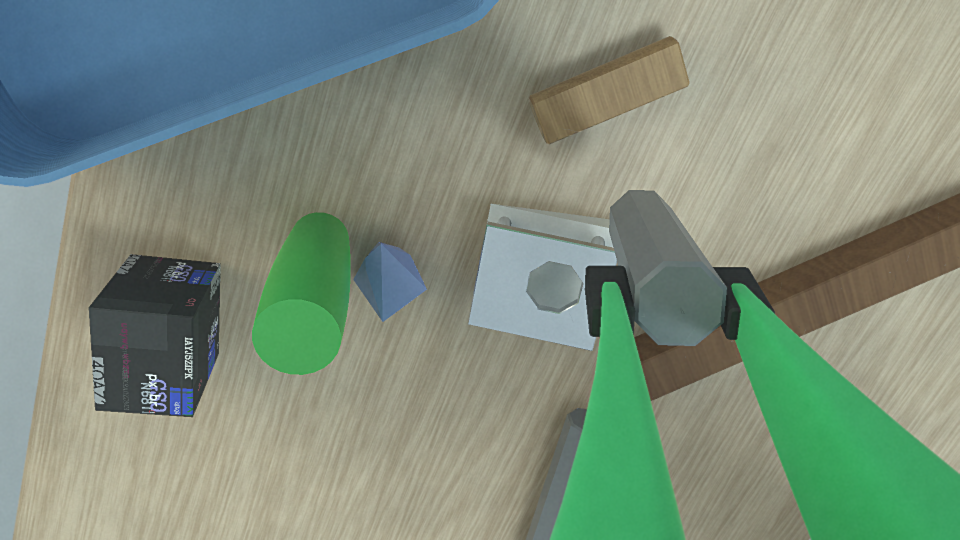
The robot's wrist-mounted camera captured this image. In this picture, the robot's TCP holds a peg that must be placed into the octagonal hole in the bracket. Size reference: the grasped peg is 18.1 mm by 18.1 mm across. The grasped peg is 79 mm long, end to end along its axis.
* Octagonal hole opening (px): (554, 287)

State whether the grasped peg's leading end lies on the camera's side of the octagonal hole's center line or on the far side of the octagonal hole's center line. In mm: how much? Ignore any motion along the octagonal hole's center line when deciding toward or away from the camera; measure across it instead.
Camera's side, 29 mm

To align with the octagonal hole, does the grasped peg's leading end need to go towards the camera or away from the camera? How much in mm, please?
Away, 29 mm

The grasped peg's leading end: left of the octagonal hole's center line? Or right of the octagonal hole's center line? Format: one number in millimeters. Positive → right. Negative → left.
29
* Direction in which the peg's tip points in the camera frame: [0.10, -0.29, 0.95]
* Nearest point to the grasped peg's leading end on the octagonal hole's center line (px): (552, 311)
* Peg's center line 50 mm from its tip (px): (661, 265)

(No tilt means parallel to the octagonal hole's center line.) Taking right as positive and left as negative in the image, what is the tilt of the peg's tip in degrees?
-2°
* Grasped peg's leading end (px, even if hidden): (639, 219)
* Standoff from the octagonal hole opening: 18 mm

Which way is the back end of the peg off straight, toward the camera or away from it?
Toward the camera, by 6°.
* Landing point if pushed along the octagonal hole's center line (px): (634, 200)
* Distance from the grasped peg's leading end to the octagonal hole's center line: 41 mm
